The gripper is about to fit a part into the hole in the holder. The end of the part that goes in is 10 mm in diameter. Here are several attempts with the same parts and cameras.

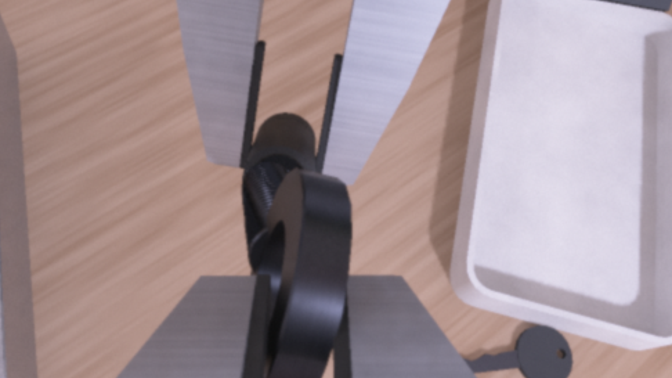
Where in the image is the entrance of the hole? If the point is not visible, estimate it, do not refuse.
[278, 181]
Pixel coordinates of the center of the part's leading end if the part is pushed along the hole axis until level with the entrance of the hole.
[268, 181]

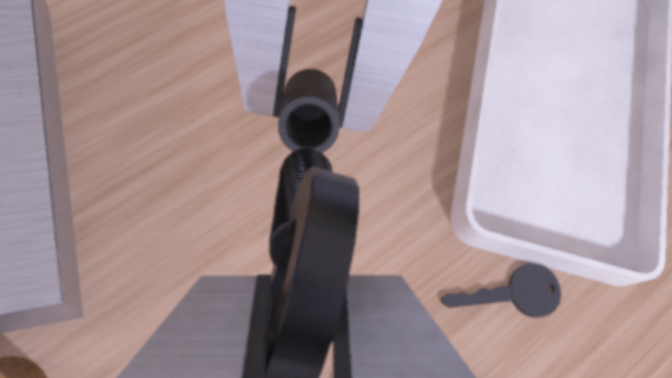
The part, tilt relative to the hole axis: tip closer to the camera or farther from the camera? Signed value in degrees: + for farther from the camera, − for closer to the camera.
0
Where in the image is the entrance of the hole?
[308, 126]
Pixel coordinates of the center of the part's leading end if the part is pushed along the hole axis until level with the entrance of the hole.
[308, 126]
